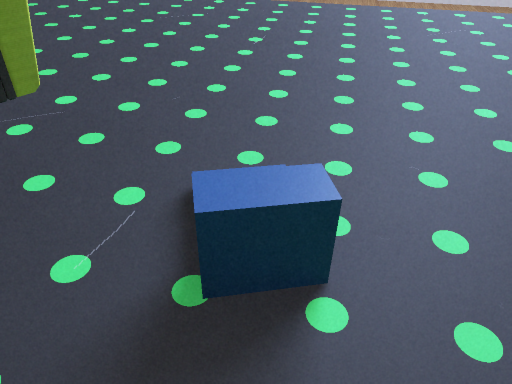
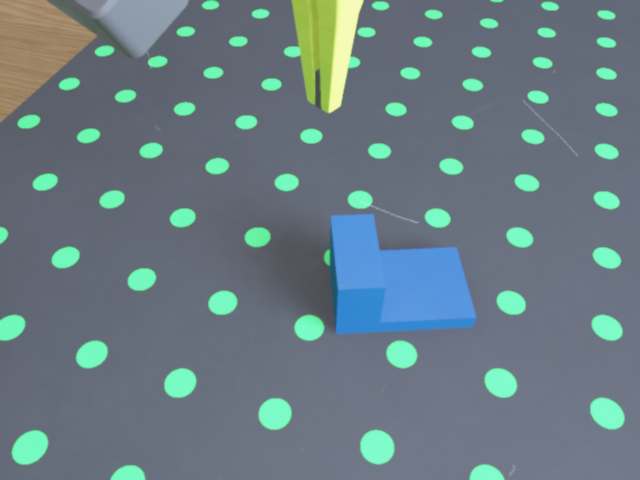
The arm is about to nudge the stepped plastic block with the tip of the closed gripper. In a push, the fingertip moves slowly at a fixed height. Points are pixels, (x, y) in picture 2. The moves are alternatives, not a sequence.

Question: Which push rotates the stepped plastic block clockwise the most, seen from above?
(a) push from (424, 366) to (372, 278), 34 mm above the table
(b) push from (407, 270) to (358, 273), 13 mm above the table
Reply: (a)

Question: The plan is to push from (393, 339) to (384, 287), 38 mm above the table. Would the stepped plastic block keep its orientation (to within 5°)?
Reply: Yes

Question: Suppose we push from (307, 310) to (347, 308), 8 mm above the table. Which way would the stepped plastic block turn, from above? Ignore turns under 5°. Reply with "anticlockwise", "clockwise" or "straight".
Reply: anticlockwise

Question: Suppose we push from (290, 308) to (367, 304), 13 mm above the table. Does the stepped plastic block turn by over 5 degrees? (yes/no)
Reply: yes

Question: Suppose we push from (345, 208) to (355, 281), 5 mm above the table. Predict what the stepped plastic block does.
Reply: It slides, and turns counterclockwise by about 20° (seen from above).

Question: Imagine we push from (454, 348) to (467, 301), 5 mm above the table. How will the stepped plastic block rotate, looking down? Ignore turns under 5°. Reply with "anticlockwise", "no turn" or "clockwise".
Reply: anticlockwise

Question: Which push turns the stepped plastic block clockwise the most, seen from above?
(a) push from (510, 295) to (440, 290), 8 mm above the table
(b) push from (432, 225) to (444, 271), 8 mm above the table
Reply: (b)
